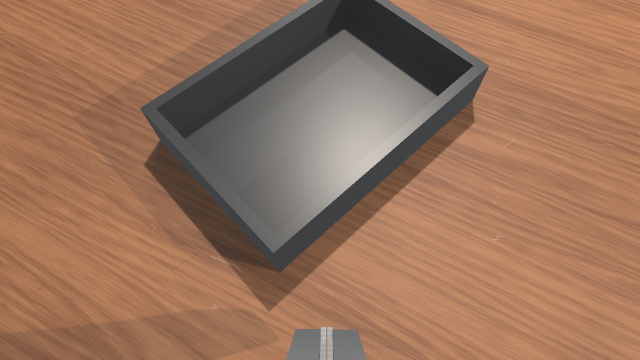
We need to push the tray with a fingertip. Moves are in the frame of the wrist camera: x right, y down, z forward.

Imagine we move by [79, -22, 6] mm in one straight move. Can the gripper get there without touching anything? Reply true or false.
true

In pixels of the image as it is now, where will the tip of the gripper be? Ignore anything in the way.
[600, 257]

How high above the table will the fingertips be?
18 mm

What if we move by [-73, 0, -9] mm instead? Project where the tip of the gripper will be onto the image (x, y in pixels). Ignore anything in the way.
[34, 355]

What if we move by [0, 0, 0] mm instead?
[325, 340]

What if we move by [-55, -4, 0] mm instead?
[124, 327]
